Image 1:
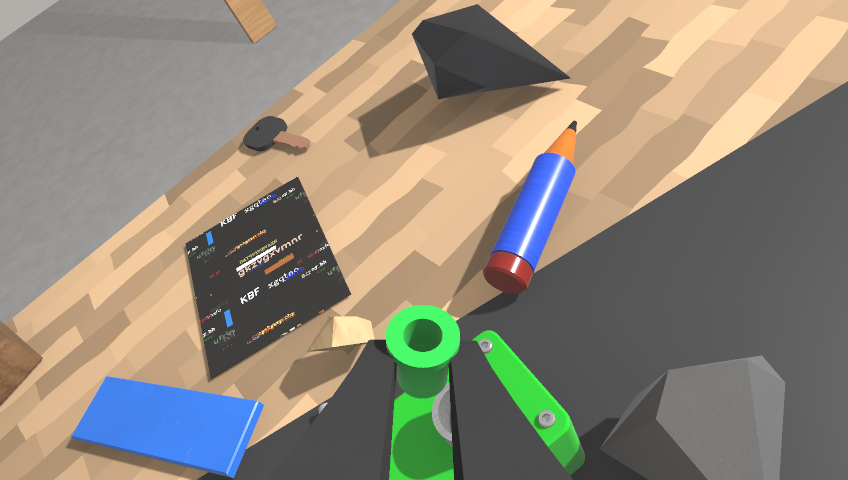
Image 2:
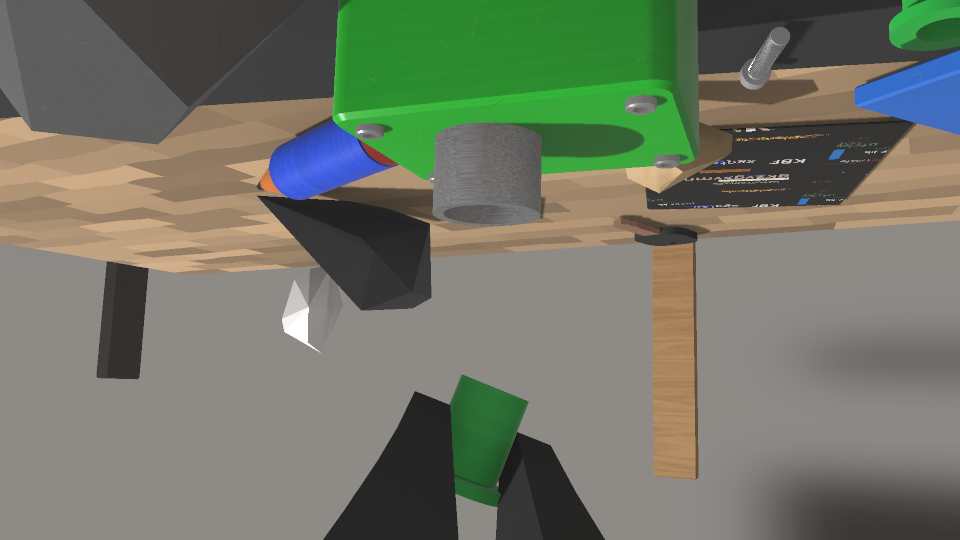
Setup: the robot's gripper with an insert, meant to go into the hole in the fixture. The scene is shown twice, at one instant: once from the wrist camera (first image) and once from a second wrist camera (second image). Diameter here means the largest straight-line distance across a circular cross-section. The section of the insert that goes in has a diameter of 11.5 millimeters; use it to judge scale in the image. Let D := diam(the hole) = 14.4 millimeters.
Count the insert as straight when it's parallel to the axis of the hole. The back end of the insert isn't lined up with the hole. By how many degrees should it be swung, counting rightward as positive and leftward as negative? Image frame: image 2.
+21°
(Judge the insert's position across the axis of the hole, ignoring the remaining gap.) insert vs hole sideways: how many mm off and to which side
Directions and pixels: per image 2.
2.0 mm, right
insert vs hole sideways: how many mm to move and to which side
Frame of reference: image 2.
2.0 mm, left
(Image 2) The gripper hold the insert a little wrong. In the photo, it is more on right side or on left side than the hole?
Right side
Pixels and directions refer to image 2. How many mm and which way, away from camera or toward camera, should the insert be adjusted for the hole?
2.5 mm away from the camera.
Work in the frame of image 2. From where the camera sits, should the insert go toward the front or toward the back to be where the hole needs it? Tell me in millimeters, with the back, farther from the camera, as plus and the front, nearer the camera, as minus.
+2.5 mm
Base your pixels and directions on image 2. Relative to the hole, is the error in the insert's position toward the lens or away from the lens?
Toward the lens
